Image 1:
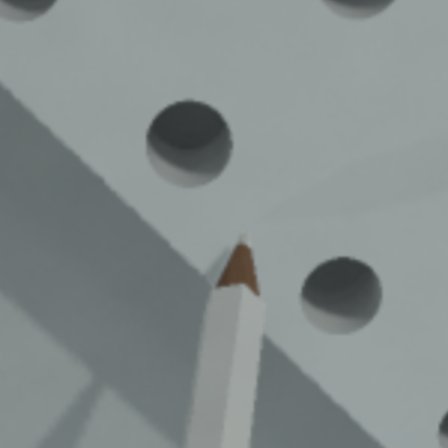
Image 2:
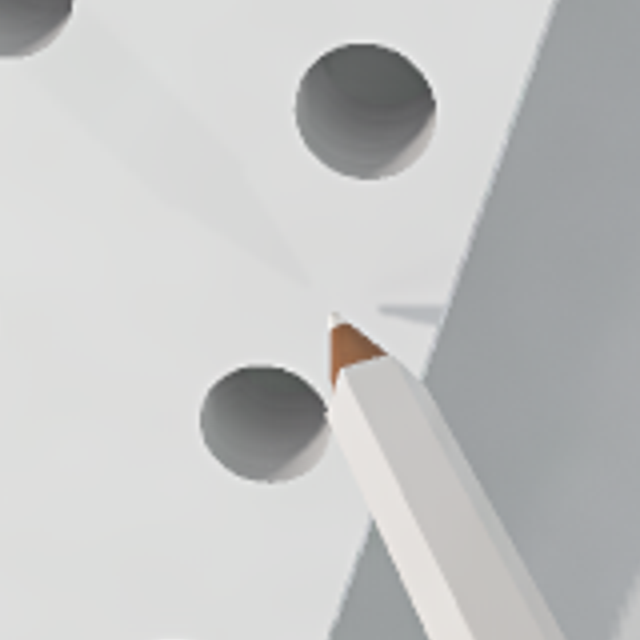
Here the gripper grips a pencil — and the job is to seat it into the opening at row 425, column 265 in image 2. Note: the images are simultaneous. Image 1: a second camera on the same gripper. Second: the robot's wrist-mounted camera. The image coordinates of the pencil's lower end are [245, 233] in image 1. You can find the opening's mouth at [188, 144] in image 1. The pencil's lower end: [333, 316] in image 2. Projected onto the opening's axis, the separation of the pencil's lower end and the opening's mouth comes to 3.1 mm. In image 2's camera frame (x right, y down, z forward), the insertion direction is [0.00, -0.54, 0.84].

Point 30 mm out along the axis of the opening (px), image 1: [190, 209]
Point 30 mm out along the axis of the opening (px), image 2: [227, 579]
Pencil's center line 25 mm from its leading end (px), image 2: [391, 430]
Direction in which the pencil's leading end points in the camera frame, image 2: [-0.29, -0.52, 0.81]
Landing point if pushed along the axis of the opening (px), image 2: [336, 303]
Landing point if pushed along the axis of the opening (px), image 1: [244, 226]

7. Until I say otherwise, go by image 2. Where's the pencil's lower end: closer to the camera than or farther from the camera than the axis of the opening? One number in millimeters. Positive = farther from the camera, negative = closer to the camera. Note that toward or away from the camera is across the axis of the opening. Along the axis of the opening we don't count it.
-14.6

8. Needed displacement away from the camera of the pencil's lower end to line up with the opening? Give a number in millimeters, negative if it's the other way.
14.6

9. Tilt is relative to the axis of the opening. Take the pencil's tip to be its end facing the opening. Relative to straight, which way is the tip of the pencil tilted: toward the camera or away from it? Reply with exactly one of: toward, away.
away

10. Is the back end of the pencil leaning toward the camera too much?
Yes

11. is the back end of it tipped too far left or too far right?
right

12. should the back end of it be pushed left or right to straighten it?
left

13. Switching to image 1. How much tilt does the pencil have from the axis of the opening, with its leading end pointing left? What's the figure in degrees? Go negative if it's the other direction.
-8

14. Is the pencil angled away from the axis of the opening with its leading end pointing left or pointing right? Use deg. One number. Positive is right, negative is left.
8
